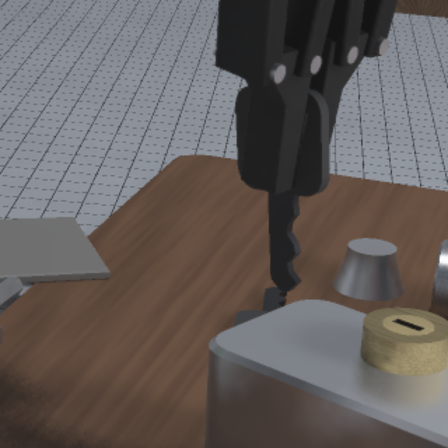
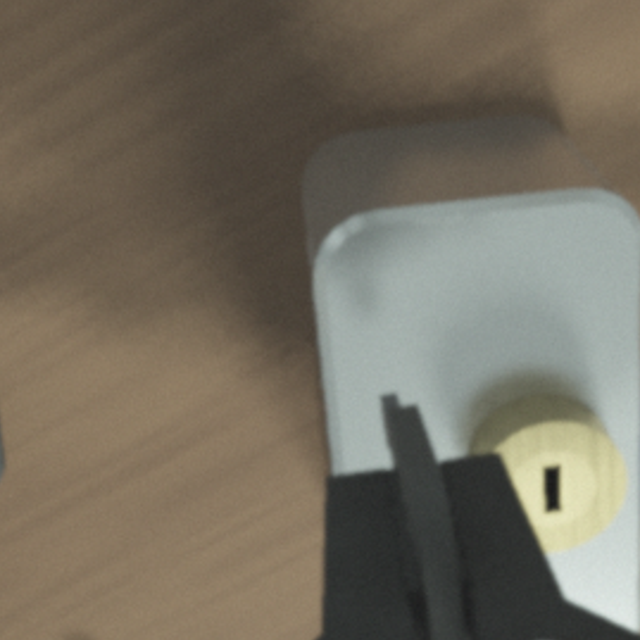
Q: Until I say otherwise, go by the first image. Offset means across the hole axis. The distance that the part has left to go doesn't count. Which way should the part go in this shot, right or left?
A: It should go right.

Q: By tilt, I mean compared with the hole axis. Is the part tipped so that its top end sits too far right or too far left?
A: left

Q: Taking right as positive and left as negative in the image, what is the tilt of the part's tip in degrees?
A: 6°

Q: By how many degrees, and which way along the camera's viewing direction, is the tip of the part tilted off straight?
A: 4° toward the camera

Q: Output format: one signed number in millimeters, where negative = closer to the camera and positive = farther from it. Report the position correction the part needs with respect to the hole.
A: 9.1

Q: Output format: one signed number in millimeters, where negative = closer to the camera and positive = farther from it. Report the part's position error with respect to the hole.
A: -9.1

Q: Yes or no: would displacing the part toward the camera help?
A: No
